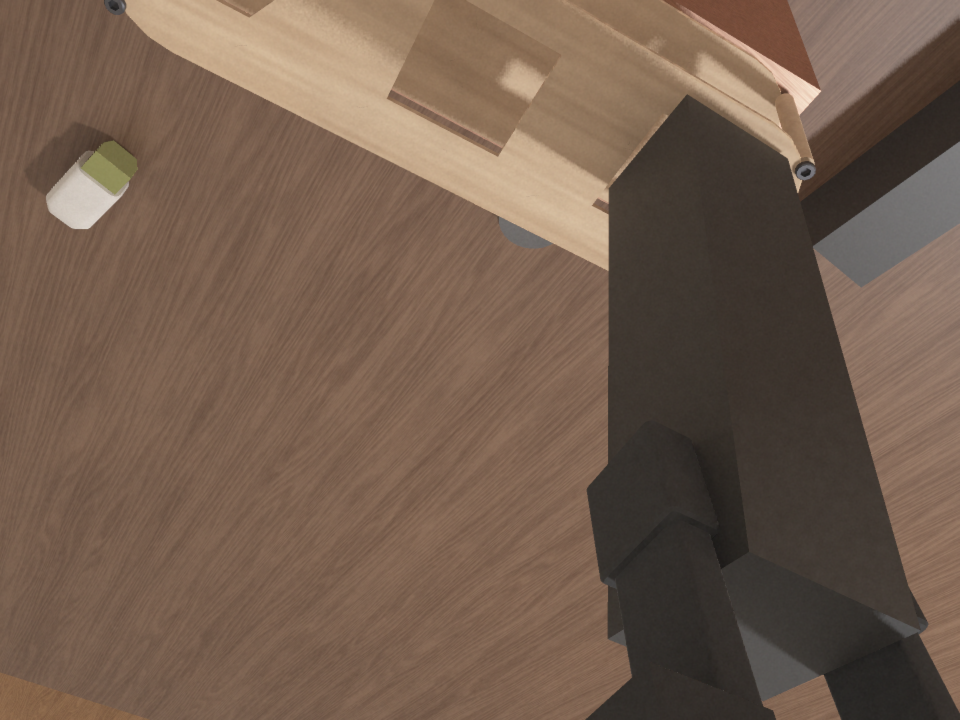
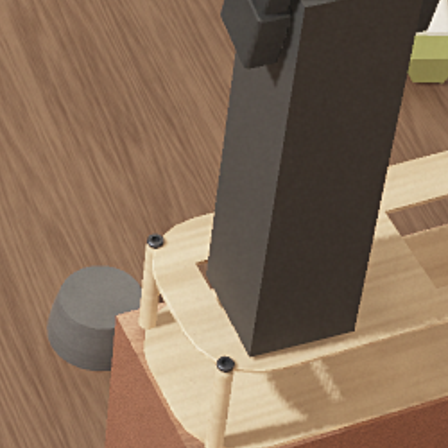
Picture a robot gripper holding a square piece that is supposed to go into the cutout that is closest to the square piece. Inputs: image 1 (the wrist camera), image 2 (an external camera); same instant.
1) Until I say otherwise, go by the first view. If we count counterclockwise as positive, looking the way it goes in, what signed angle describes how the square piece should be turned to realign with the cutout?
2°

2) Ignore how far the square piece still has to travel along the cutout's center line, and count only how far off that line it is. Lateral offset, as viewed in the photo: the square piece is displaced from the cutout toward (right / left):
Right

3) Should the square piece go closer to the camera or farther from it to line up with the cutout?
Farther

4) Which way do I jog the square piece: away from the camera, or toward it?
away

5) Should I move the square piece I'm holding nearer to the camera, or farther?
I should move it farther.
